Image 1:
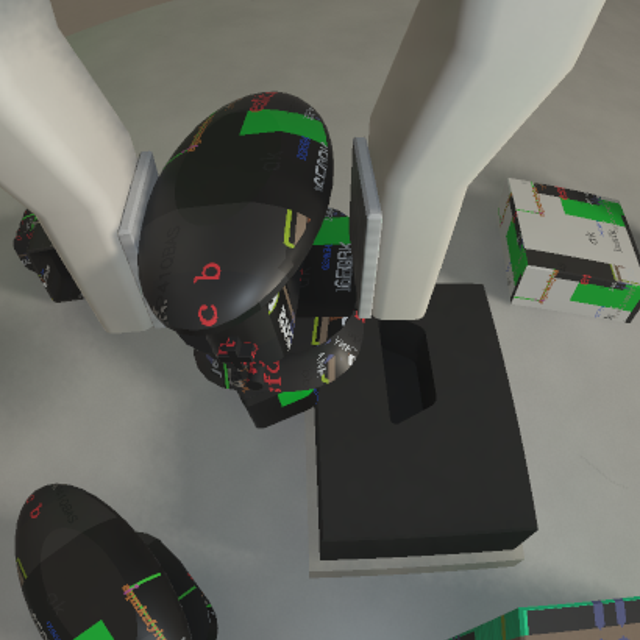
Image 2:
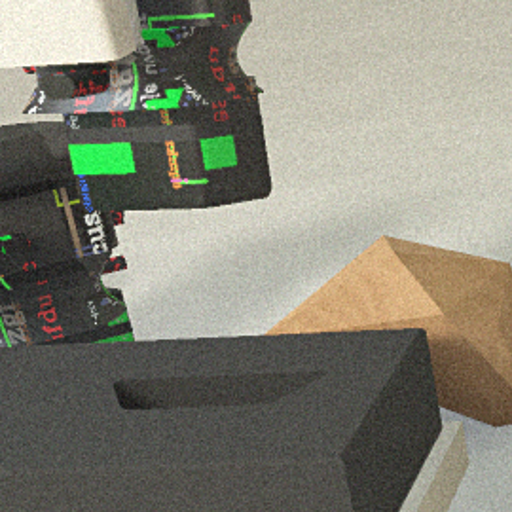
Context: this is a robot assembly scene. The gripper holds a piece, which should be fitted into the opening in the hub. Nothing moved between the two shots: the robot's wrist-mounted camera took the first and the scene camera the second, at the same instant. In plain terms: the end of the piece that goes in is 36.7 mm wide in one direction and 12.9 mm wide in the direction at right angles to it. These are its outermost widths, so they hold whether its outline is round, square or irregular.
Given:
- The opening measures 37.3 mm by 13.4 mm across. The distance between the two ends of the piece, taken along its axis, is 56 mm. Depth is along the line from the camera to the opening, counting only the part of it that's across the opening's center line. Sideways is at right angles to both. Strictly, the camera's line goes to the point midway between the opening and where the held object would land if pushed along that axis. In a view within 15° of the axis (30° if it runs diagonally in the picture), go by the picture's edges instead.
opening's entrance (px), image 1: (407, 363)
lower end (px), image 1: (296, 359)
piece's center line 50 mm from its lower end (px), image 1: (238, 186)
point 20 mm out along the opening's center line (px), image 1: (418, 319)
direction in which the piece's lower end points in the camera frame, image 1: [0.20, 0.41, 0.89]
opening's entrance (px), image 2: (209, 390)
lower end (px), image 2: (163, 204)
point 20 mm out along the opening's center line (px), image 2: (181, 275)
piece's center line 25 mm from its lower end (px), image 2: (137, 57)
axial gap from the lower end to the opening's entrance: 23.1 mm
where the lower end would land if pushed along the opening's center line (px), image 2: (193, 328)
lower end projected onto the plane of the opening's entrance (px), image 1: (298, 409)

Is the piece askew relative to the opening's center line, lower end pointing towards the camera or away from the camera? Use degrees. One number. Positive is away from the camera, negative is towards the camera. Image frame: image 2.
-8

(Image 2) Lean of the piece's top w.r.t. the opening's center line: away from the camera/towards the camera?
away

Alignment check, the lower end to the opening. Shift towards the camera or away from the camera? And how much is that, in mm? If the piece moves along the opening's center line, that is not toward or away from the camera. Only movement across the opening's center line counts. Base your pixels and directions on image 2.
towards, 33.2 mm

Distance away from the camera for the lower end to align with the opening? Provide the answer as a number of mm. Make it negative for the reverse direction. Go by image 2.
-33.2

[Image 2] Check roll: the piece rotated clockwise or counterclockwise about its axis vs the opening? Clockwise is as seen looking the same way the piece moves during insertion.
clockwise

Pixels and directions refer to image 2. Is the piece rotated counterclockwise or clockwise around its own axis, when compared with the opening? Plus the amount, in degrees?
clockwise, 9°

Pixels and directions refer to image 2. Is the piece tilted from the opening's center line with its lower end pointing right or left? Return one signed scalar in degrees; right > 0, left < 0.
-3

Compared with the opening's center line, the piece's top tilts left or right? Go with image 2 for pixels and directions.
right
